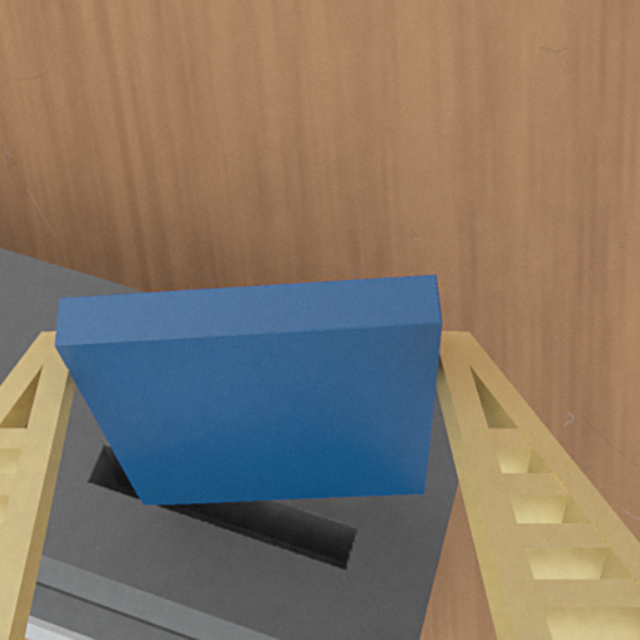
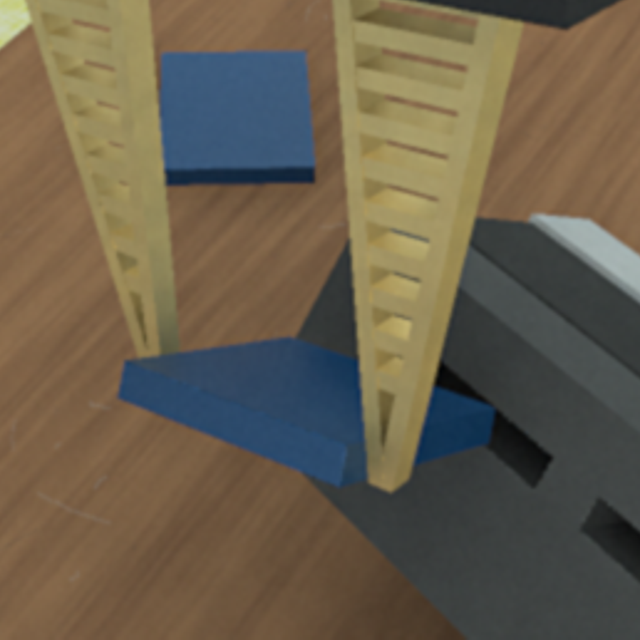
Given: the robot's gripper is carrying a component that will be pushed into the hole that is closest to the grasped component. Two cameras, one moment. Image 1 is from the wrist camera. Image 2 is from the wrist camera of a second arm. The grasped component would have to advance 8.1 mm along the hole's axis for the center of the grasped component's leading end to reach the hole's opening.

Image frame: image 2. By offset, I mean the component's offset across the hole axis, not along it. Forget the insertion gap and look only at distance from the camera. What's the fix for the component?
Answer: Move it toward the camera.
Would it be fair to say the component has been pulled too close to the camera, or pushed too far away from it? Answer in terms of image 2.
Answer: pushed
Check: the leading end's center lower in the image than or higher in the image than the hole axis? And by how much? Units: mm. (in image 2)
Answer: 2.0 mm higher
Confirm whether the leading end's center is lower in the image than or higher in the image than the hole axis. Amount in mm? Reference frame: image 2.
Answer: 2.0 mm higher
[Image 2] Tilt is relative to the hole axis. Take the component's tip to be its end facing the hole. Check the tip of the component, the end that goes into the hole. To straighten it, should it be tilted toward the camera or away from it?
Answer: Toward the camera
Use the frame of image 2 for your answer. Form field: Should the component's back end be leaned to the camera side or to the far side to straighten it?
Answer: The back end should be leaned 6° to the far side.
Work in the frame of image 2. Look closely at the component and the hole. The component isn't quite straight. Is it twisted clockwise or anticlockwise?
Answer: anticlockwise
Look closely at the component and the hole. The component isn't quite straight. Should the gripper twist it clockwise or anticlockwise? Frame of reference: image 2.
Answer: clockwise
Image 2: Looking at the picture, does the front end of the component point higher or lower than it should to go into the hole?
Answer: higher
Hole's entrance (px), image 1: [221, 504]
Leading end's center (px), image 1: [281, 480]
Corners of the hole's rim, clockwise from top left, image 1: [104, 444], [357, 528], [345, 569], [88, 481]
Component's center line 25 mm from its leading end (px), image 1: [267, 414]
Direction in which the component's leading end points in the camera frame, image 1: [0.12, 0.53, 0.84]
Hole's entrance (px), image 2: [453, 395]
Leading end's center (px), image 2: [385, 387]
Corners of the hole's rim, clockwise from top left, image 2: [379, 308], [552, 457], [533, 489], [363, 339]
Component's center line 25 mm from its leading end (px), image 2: [317, 401]
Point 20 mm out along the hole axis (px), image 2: [393, 398]
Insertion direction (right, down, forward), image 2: [0.66, 0.16, 0.74]
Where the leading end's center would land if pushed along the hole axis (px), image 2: [409, 386]
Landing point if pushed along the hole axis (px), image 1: [279, 496]
